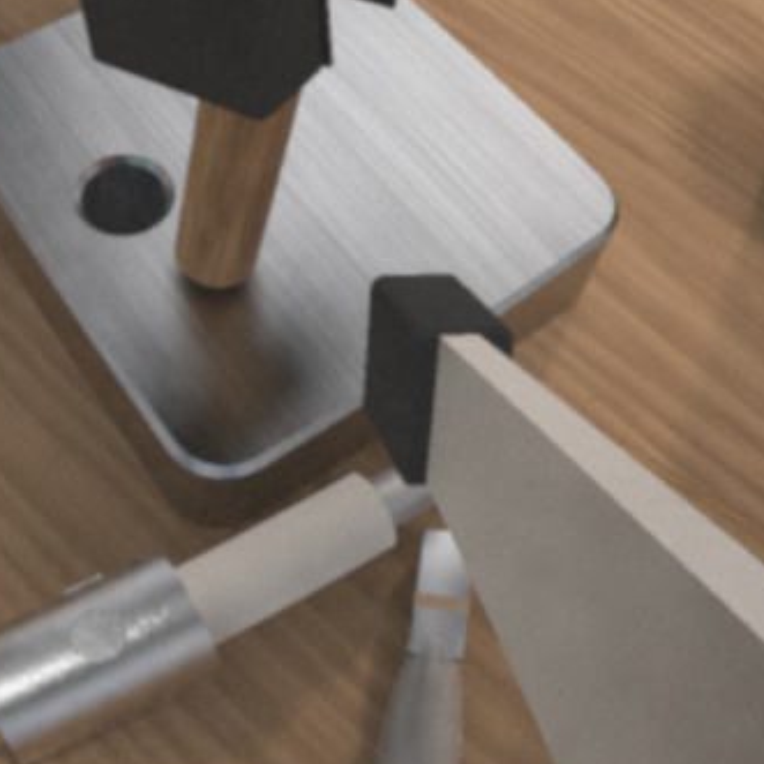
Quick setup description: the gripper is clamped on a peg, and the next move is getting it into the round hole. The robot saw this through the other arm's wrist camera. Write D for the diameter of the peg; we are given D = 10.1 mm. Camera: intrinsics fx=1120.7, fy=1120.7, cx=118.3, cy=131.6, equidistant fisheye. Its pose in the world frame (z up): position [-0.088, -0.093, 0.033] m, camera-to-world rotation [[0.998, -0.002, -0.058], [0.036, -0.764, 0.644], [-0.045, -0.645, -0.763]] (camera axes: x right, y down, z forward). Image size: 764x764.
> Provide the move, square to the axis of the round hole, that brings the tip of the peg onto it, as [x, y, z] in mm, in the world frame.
[-11.4, 10.4, 0.0]

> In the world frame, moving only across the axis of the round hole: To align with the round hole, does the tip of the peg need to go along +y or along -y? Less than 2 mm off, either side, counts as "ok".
+y

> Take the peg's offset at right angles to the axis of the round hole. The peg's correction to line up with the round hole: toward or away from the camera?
Away

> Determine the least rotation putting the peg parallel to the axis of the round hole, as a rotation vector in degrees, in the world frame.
[2, -6, 0]

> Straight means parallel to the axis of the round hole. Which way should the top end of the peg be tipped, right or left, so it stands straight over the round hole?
It should be tipped left.

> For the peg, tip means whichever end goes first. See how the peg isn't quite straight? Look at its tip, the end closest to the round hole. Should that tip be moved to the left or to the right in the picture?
Right

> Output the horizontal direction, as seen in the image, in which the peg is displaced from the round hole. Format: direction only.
right

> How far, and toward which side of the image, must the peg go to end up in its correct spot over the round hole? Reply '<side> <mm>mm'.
left 11.1mm
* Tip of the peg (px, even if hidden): [214, 257]
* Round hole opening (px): [123, 194]
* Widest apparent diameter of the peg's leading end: 66 px
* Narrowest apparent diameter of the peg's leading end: 53 px
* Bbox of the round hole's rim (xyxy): [80, 159, 167, 230]
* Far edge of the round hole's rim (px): [124, 159]
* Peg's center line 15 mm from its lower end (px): [232, 178]
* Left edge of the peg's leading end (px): [181, 256]
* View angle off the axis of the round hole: 37 deg
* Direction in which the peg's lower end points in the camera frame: [-0.06, 0.67, 0.74]
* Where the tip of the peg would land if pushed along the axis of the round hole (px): [214, 262]
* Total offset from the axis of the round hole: 15.4 mm
